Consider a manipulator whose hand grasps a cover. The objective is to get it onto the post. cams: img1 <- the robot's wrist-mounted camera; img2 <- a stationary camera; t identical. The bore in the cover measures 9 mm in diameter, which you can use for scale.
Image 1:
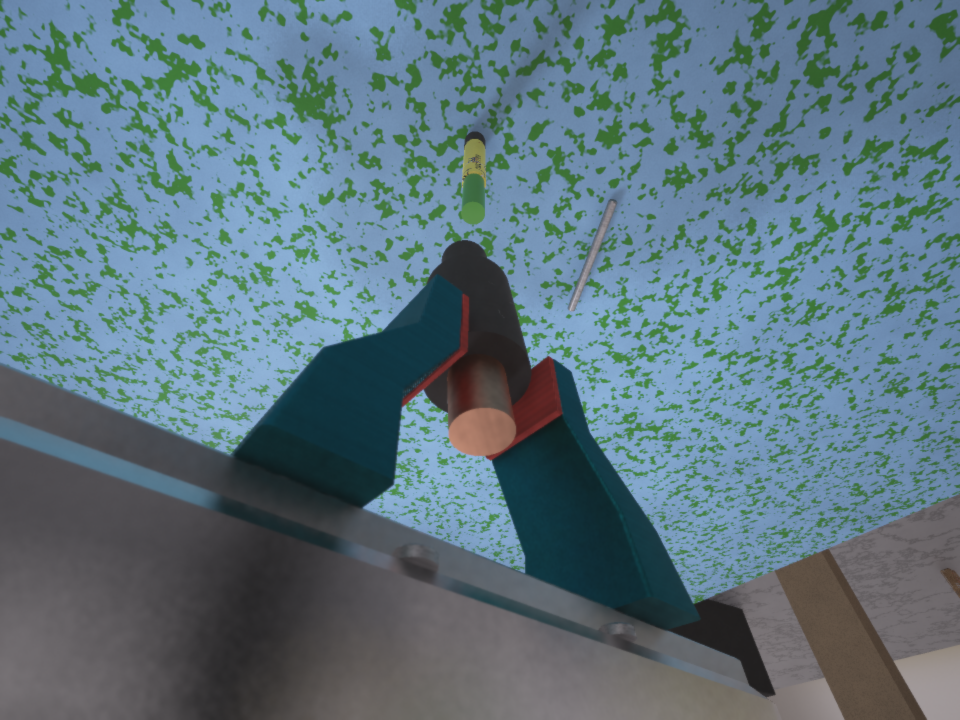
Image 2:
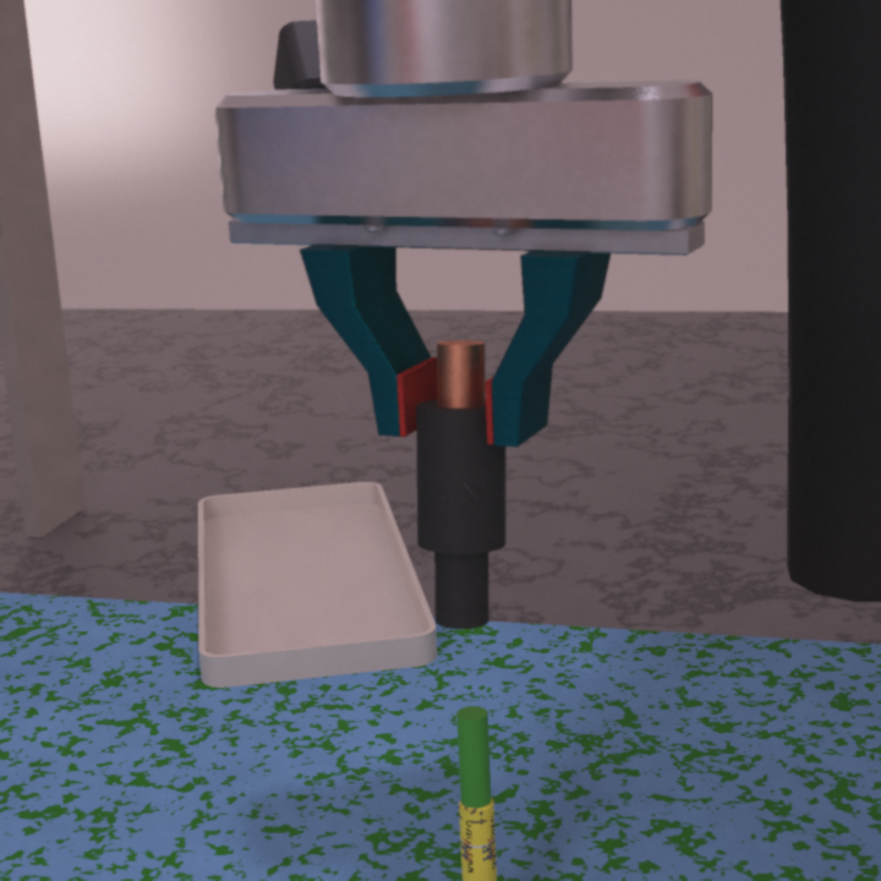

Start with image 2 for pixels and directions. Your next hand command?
Tilt the cover's tail end 2 degrees to the left and 7 degrees toward the viewer, pivoting on its leading end. Shift the cover 2 mm to the right and 3 mm away from the viewer. Then slide it straight on.
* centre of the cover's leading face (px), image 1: [464, 261]
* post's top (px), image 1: [473, 213]
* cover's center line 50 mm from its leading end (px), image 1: [474, 358]
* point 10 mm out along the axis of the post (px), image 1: [472, 226]
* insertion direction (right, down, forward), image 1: [0.00, -0.67, 0.74]
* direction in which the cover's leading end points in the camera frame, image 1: [-0.07, -0.59, 0.80]
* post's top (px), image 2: [472, 713]
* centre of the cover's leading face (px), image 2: [462, 621]
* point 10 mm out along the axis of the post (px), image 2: [470, 678]
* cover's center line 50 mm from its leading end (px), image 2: [461, 431]
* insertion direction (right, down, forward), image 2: [0.05, 0.96, 0.28]
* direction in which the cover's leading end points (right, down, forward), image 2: [0.01, 0.99, 0.17]
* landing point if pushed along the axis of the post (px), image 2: [466, 718]
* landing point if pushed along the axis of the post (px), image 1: [466, 220]
